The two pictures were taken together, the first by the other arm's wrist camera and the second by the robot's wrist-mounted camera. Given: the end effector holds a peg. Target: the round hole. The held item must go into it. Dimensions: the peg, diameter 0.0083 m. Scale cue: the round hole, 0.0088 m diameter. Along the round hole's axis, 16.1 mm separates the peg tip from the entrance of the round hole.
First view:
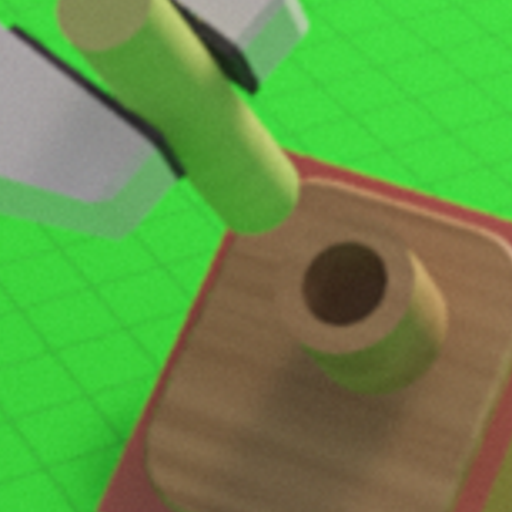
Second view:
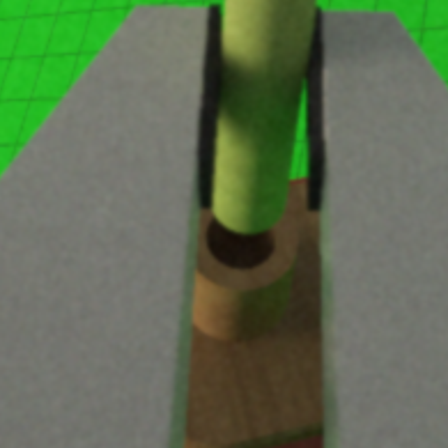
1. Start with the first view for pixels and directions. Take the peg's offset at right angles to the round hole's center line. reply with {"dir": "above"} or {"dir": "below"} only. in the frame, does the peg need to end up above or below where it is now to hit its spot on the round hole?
{"dir": "below"}
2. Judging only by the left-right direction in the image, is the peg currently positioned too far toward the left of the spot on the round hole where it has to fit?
Yes
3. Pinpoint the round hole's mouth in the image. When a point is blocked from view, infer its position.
[344, 283]
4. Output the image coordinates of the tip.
[255, 192]
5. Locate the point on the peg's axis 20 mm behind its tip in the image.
[184, 104]
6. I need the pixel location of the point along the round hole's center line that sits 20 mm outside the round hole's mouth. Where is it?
[283, 205]
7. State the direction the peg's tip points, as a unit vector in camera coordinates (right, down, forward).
[0.26, 0.44, 0.86]
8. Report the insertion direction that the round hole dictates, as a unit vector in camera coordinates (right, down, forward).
[0.26, 0.44, 0.86]
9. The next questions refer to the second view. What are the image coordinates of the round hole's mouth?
[241, 237]
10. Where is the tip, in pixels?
[248, 199]
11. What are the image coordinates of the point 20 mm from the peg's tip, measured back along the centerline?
[261, 85]
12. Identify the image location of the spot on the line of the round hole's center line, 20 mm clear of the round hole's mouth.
[252, 139]
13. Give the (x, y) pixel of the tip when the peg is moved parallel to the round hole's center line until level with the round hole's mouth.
[239, 275]
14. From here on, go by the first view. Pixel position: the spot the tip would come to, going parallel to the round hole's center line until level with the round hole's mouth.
[306, 255]
